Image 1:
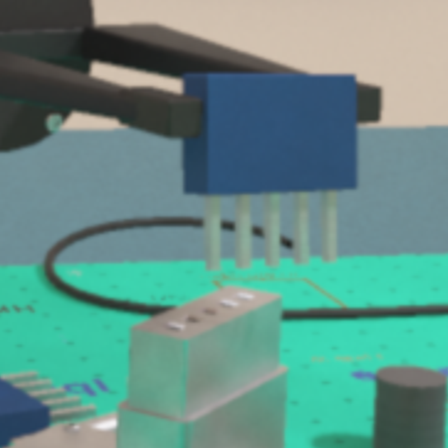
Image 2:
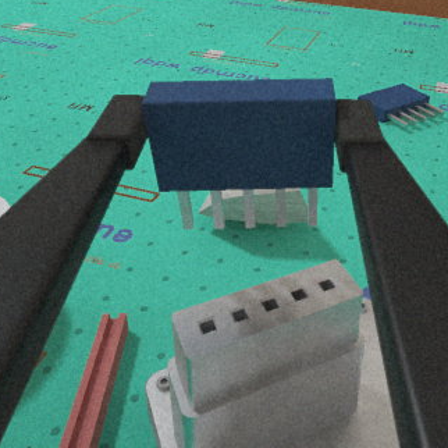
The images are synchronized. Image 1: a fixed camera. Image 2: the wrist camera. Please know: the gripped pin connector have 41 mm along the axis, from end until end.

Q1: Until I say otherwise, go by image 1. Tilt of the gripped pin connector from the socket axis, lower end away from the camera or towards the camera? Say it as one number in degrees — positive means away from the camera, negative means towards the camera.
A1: -8
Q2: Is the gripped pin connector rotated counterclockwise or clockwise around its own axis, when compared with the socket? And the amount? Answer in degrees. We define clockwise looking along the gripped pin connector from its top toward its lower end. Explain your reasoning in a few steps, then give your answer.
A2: Across its lower end, its midline runs from (208, 270) to (333, 261)
Matched to the socket, that would run from (235, 273) to (306, 259)
So it's rolled about 25° clockwise
Final answer: Clockwise, 25°
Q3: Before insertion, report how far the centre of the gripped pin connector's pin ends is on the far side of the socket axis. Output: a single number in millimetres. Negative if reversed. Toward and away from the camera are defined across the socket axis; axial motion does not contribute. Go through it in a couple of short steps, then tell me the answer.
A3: Image 1: lower end at (272, 266), socket at (209, 311)
Image 2: lower end at (250, 224), socket at (270, 303)
Let g be the gap along the axis, d the offset away from image 1's camera, and s the offset to the right in image 1
s ≈ 13.3 mm
In image 1 it looks 10.3 mm out along the axis: 0.97 g + 0.26 d = 10.3
In image 2 it looks 19.2 mm out along the axis: 0.69 g - 0.56 d + 0.45 s = 19.2
Solving: g = 12.7 mm, d = -7.9 mm
Final answer: -7.9
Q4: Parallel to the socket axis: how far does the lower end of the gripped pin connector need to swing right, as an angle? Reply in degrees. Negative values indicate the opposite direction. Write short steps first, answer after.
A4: Lower end at (272, 266)
30 mm back along its center line: (271, 126)
If it were straight, that would be at (278, 128)
The difference has a component of 6.9 px left
At about 4.68 px/mm, that's 6.9 / 4.68 = 1.5 mm
Its top leans asin(1.5 / 30) = 3° that way, so its lower end points right
Final answer: -3
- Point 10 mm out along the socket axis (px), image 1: (210, 266)
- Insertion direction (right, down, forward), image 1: [-0.04, 1.00, 0.07]
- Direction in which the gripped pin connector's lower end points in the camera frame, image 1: [0.00, 1.00, -0.07]
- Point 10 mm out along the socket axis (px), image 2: (271, 272)
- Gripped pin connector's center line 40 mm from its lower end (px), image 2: (240, 95)
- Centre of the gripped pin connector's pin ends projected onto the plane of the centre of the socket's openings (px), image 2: (250, 262)
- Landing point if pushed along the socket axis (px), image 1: (269, 324)
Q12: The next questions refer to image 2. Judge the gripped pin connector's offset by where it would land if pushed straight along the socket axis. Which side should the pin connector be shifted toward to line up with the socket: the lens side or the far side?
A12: the lens side
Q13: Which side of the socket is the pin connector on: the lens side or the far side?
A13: the far side
